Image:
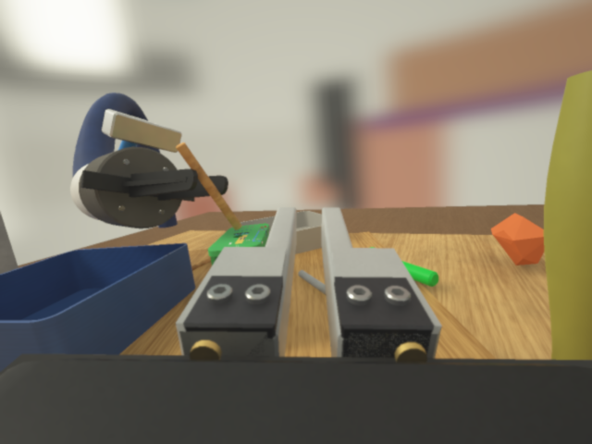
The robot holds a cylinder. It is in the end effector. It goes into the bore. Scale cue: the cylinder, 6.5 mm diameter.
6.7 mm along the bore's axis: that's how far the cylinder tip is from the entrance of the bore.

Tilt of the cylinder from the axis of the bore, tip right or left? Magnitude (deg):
Right, 23 degrees
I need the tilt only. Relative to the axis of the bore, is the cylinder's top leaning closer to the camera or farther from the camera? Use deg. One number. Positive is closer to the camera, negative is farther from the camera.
19
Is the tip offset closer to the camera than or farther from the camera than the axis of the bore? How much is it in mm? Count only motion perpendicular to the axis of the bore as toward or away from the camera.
Unclear from this view: somewhere between 7 mm closer and 8 mm farther. A closer look or another angle would help.
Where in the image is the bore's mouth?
(238, 236)
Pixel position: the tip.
(238, 227)
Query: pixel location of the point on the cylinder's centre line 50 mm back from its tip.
(200, 174)
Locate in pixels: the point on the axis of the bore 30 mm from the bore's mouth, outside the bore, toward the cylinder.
(232, 198)
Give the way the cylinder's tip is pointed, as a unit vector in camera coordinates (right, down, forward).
[0.37, 0.74, 0.55]
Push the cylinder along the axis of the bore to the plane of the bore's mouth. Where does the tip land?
(239, 235)
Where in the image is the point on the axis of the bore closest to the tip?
(237, 228)
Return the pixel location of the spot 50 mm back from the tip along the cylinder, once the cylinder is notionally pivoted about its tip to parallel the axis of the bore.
(228, 162)
